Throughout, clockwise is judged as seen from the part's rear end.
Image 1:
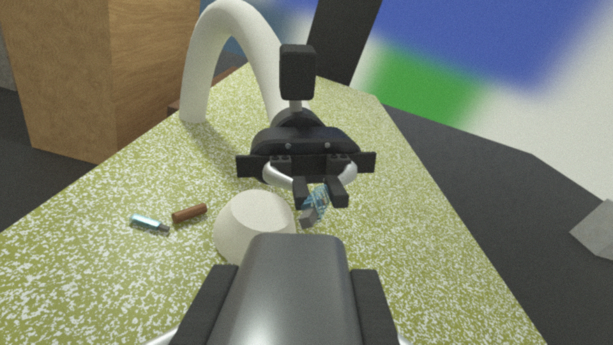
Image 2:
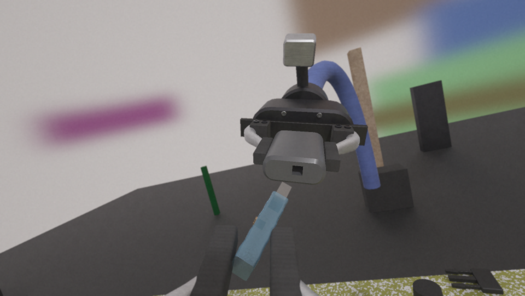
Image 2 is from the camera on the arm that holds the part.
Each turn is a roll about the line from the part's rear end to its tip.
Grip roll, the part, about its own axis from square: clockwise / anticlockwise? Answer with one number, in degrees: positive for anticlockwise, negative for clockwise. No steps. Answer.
-19
